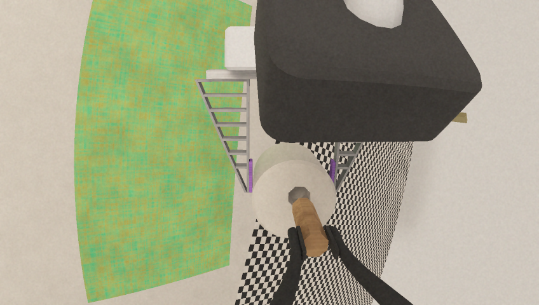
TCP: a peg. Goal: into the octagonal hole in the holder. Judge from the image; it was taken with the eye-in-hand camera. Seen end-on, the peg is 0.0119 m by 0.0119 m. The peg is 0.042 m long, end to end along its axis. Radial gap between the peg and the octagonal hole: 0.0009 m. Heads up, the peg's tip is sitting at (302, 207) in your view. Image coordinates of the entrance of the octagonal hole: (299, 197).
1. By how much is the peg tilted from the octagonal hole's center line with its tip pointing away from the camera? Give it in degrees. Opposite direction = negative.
0.0
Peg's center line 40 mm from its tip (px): (314, 243)
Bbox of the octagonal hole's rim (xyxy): [288, 187, 310, 207]
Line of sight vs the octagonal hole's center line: 23.5 degrees
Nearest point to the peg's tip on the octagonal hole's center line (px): (302, 207)
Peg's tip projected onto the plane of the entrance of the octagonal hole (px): (299, 197)
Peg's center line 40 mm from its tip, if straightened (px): (314, 243)
